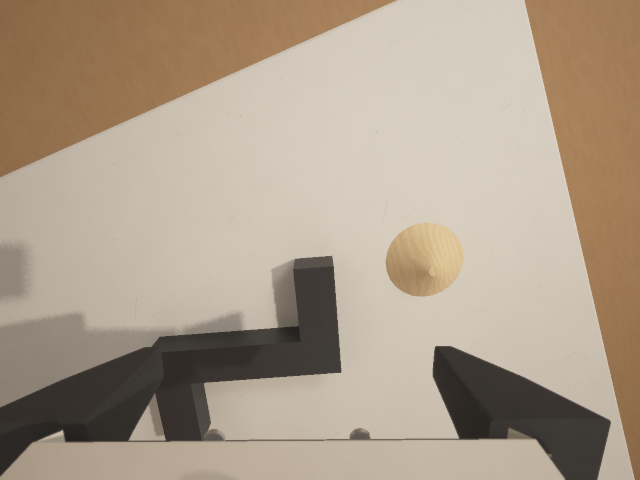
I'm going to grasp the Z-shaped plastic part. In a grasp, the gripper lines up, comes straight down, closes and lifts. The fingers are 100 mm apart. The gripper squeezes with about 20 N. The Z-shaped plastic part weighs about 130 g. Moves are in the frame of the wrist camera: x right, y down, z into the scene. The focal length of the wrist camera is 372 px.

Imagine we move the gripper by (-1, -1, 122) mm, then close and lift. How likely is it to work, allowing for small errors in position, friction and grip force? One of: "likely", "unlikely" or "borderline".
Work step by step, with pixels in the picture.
Open fingertips: (235, 302) and (379, 302)
Their height above the table: 15 mm
Way in: clear.
The fingers overlap it by 8 mm from their tips.
Width at the pads: 28 mm
Once gripped, the pads press on it about 5° from head-on.
Weight: about 130 g
Center of mass: (247, 354), 67 mm horizontally from the middle of where it's gripped
The pads can hold that.
Answer: likely

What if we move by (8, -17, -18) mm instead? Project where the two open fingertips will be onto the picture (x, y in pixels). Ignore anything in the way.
(164, 326) and (474, 324)

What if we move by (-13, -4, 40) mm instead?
(171, 325) and (381, 324)

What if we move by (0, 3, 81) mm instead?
(221, 321) and (391, 321)

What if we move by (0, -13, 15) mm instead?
(177, 319) and (422, 318)
